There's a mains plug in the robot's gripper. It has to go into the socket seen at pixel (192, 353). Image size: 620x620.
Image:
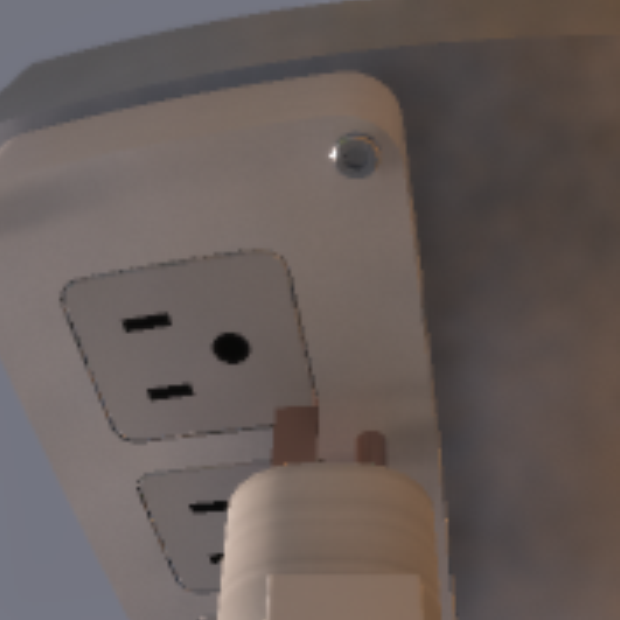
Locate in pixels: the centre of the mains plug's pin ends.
(332, 439)
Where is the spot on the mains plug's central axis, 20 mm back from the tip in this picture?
(330, 541)
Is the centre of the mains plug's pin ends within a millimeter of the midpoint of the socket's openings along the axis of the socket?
yes
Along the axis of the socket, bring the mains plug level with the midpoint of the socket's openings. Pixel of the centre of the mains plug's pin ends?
(332, 436)
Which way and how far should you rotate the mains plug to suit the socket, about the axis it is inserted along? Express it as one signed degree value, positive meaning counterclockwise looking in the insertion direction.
+9°
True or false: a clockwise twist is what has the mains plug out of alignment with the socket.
True
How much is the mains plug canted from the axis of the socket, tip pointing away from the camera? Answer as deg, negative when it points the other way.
-4
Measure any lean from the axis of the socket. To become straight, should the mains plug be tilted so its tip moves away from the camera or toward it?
It should be tilted so its tip moves away from the camera.
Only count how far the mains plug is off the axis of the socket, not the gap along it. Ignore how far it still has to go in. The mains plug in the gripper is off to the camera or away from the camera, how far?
Away from the camera, 11.2 mm.
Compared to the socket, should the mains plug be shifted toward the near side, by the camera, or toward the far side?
Toward the near side, 11.2 mm.
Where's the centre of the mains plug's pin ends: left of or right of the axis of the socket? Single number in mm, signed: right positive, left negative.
22.7
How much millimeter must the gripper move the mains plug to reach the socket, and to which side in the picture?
22.7 mm to the left
